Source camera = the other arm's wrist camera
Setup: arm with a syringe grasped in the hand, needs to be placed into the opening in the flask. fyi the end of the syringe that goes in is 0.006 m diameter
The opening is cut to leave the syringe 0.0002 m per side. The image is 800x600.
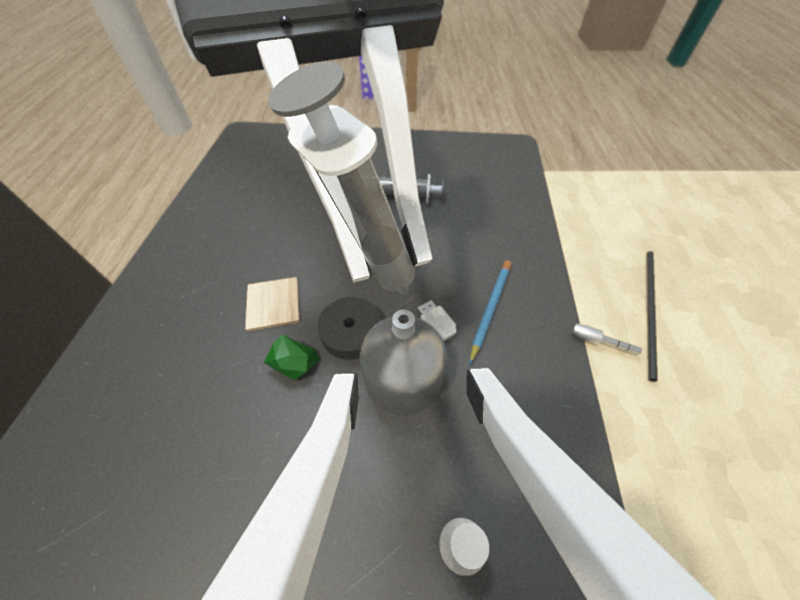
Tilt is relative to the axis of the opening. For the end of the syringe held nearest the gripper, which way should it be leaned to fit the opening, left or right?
right
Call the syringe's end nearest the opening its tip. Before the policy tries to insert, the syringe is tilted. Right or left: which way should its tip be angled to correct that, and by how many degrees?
Left, 15 degrees
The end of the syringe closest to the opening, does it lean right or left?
It leans right.
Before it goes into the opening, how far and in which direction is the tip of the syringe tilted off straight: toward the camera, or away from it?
5° away from the camera
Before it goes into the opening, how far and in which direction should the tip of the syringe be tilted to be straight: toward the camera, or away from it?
5° toward the camera
